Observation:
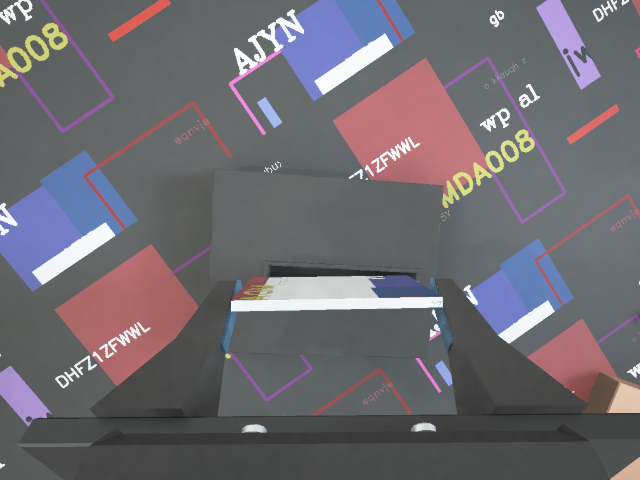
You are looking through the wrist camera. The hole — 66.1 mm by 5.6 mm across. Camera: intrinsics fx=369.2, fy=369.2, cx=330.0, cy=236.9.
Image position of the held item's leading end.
(330, 280)
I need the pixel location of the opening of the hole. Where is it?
(343, 275)
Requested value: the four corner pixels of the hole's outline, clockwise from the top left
(269, 265), (416, 273), (415, 285), (268, 278)
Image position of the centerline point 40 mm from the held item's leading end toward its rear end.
(338, 304)
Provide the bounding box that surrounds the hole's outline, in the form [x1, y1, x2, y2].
[268, 265, 416, 285]
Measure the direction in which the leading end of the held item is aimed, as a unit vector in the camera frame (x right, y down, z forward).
[-0.06, -0.06, 1.00]
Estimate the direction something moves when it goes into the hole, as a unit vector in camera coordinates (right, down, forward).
[-0.09, -0.09, 0.99]
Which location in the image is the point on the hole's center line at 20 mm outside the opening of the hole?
(350, 285)
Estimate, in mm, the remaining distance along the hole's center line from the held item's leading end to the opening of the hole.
Hard to tell when looking along the axis: probably 0 to 17 mm. A side view would settle it.
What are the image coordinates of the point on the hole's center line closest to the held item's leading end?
(347, 281)
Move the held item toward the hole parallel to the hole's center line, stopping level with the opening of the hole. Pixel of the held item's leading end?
(327, 274)
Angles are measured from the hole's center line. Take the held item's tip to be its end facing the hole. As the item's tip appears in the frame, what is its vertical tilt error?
Tip tilted down
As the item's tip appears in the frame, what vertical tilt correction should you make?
Tip tilted up
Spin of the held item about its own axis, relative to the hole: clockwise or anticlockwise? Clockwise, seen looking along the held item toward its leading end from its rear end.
Anticlockwise
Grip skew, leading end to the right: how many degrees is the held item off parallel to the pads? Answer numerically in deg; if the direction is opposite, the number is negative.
-4
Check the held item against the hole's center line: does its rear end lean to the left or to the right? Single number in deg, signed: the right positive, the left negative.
-2
